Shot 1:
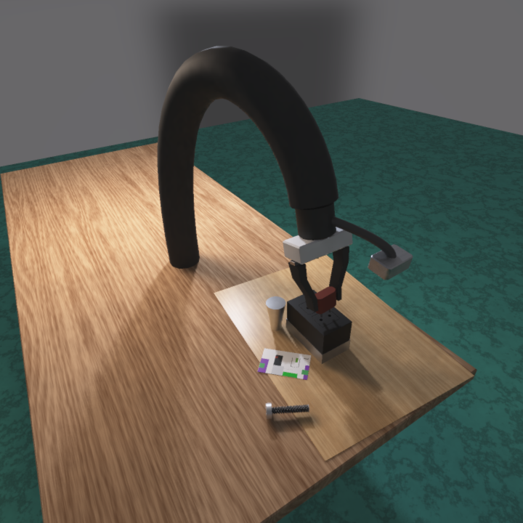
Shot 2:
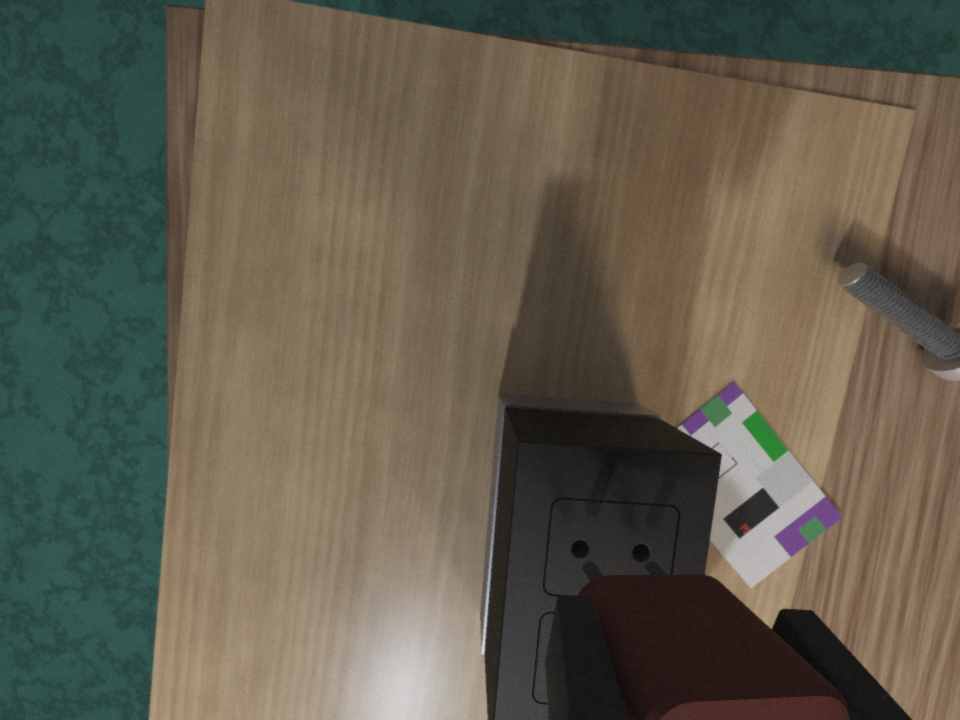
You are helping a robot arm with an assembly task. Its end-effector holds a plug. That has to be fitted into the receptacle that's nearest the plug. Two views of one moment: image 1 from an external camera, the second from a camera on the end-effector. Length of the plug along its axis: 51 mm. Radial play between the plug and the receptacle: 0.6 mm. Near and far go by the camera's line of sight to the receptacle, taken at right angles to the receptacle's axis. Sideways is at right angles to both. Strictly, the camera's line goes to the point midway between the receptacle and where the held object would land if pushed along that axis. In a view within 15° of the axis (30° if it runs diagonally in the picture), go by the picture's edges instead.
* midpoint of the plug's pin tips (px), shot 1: [325, 314]
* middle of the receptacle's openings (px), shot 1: [325, 317]
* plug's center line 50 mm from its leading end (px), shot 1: [324, 293]
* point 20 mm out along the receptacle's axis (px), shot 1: [326, 309]
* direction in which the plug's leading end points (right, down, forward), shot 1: [0.13, 0.78, 0.61]
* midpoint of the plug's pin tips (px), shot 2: [619, 567]
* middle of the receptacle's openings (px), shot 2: [611, 550]
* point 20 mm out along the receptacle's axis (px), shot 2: [636, 593]
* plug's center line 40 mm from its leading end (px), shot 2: [711, 687]
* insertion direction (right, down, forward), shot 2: [-0.01, -0.11, 0.99]
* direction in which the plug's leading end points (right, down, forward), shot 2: [-0.12, -0.12, 0.98]
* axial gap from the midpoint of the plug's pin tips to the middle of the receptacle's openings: 7.9 mm
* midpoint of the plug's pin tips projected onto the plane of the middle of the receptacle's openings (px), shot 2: [610, 552]
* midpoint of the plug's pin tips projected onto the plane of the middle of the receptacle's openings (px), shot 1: [325, 317]
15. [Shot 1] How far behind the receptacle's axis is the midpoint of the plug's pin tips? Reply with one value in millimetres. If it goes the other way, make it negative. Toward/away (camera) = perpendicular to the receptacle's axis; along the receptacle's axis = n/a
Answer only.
0.3
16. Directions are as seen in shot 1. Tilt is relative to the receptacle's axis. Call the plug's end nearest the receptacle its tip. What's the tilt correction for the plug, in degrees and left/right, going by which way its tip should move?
5° left
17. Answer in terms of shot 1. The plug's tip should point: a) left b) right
a
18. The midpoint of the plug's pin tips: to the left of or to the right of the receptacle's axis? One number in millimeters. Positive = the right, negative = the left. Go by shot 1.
-0.2
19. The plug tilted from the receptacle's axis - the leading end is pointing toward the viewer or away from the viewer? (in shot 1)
away
